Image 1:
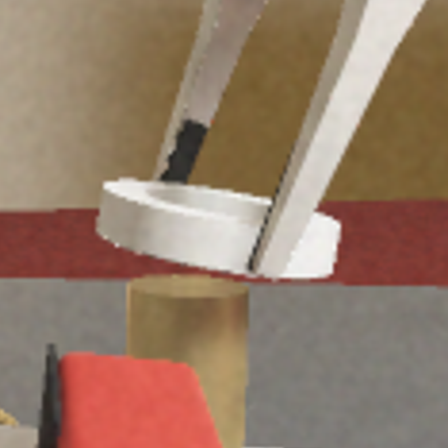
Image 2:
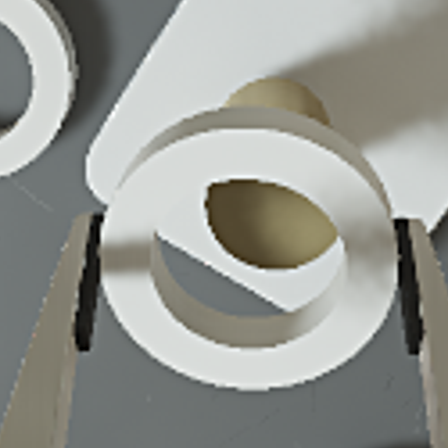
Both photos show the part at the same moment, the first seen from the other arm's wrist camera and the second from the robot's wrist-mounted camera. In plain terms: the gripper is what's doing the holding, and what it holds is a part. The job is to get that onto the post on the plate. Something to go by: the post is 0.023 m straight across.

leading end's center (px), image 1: (212, 250)
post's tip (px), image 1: (188, 286)
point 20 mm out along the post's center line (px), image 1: (191, 180)
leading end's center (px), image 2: (251, 239)
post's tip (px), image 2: (276, 204)
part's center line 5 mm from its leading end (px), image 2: (249, 255)
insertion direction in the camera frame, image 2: [-0.09, -0.41, 0.91]
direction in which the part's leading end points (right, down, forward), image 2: [-0.03, -0.52, 0.86]
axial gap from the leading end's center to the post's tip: 7.4 mm
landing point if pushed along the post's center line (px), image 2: (251, 222)
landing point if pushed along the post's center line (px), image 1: (211, 289)
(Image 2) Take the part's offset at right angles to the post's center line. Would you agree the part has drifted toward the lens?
No
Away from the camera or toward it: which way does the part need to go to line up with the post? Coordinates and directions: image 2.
toward
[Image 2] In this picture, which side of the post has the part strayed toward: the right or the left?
It has strayed toward the left.
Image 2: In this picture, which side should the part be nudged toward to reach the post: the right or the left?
It should be nudged toward the right.
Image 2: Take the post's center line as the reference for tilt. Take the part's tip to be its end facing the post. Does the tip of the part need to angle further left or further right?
Further left
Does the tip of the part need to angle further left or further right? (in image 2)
Further left
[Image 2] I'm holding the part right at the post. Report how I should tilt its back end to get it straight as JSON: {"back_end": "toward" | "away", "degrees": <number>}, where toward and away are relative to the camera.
{"back_end": "toward", "degrees": 7}
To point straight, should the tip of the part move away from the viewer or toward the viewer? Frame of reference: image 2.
away
